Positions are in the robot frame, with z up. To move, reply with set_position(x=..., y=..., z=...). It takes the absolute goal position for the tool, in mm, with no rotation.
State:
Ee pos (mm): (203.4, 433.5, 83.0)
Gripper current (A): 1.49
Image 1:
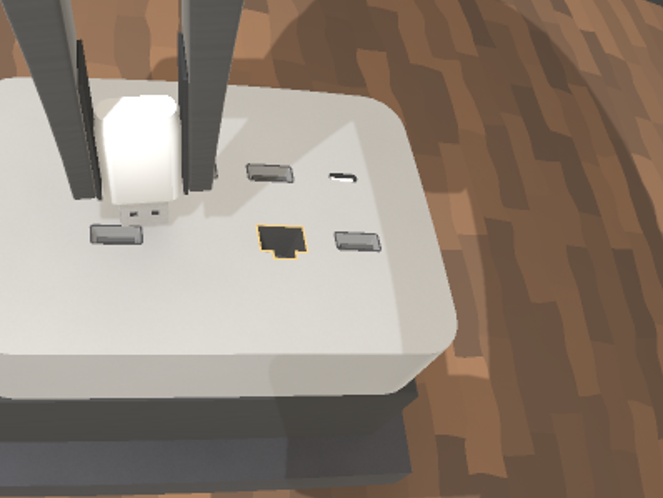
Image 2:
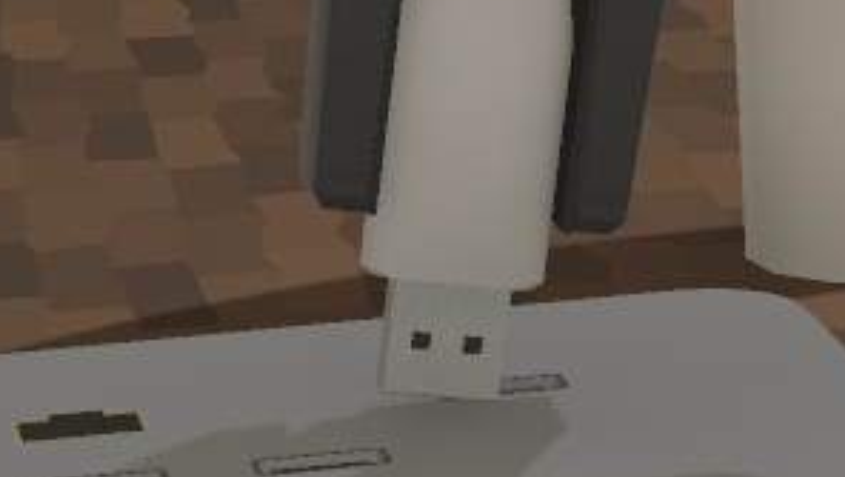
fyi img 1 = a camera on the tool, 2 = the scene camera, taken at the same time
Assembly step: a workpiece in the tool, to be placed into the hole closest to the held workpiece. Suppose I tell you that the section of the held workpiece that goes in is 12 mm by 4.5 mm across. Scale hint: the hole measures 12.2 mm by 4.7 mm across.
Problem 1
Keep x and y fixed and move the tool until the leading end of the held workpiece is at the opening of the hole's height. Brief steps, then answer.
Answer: Now at (203.4, 433.5, 83.0)
Move by (0.0, 0.0, -1.2)
x: 203.4 + 0.0 = 203.4
y: 433.5 + 0.0 = 433.5
z: 83.0 - 1.2 = 81.8
Answer: set_position(x=203.4, y=433.5, z=81.8)
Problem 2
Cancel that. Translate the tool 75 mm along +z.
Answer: set_position(x=203.4, y=433.5, z=158.0)
